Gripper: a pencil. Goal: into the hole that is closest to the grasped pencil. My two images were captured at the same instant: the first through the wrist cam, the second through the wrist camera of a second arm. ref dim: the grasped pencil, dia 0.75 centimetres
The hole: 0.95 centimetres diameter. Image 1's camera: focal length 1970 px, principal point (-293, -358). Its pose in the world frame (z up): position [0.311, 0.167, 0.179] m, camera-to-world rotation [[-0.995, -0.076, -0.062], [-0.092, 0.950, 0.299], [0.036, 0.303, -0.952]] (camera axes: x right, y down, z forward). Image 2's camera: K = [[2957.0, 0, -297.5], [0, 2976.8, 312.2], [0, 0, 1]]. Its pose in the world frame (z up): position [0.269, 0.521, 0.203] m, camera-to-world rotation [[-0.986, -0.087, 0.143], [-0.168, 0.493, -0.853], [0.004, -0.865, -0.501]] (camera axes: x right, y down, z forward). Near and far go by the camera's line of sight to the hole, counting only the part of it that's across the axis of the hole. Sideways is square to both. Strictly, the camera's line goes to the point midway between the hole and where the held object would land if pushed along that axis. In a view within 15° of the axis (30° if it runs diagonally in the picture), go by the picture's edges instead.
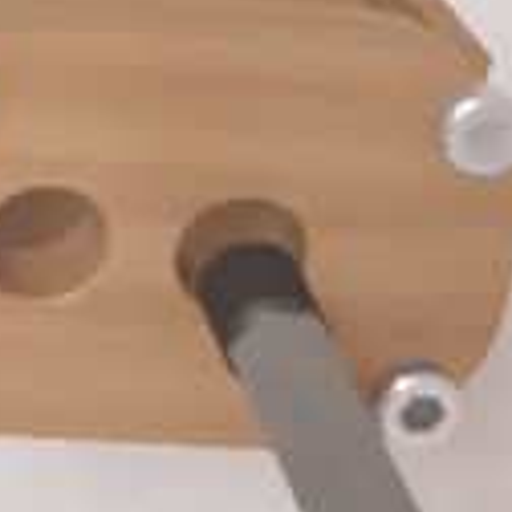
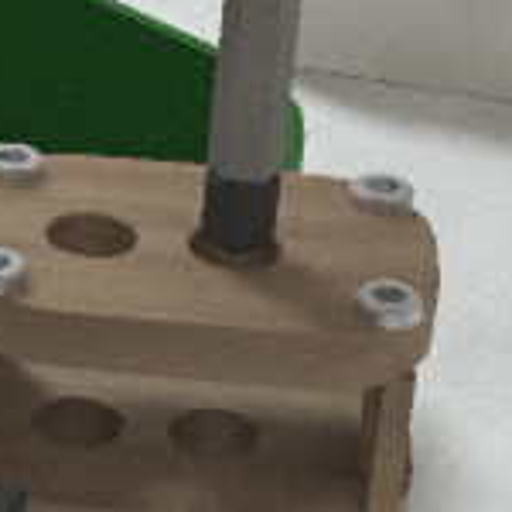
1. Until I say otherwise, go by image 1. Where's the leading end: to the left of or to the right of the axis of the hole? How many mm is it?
0 mm

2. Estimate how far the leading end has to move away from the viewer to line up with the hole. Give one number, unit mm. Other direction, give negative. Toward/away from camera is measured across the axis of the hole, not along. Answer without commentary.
-1

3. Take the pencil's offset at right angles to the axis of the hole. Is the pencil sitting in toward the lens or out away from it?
out

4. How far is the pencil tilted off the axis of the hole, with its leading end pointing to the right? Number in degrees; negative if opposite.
0

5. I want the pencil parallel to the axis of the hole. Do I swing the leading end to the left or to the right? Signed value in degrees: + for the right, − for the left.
0

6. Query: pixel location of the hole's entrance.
(242, 258)

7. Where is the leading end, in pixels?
(244, 277)

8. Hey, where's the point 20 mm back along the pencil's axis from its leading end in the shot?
(338, 470)

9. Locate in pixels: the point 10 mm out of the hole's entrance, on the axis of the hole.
(285, 346)

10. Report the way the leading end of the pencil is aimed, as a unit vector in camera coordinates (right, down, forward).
[-0.04, -0.30, 0.95]

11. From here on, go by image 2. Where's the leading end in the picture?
(236, 240)

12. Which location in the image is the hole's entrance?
(235, 245)

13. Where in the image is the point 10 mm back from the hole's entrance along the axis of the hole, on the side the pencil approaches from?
(244, 158)

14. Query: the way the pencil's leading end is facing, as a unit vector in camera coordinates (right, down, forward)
[0.00, 0.87, 0.50]

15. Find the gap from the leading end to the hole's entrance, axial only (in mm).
1 mm

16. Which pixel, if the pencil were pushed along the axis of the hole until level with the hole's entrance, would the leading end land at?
(235, 249)

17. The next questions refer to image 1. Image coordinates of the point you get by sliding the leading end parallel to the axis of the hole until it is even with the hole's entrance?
(240, 268)
